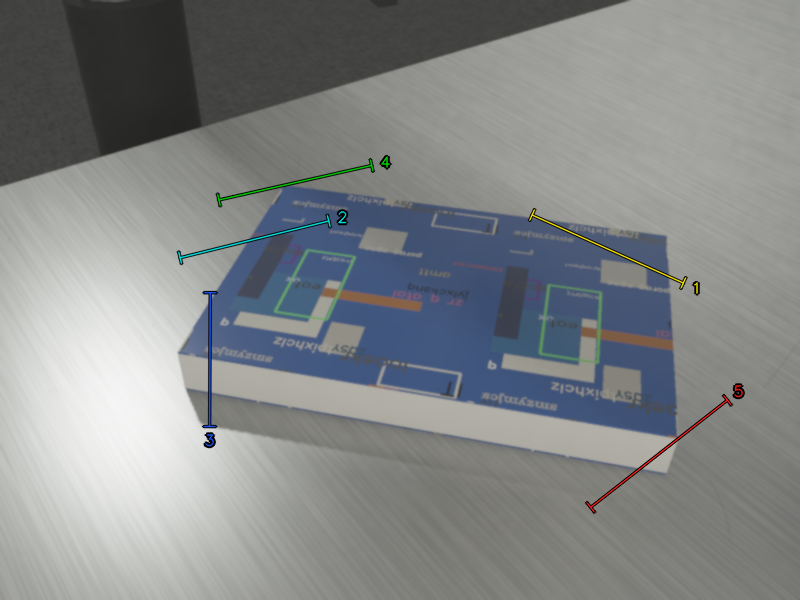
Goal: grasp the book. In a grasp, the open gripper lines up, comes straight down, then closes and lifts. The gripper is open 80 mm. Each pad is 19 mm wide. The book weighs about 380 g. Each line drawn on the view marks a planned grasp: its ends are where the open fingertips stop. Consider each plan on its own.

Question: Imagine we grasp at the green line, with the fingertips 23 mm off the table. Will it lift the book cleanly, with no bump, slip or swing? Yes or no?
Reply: No

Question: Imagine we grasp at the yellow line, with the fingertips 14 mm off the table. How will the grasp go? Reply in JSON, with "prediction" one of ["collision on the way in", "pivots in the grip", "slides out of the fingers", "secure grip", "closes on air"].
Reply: {"prediction": "slides out of the fingers"}
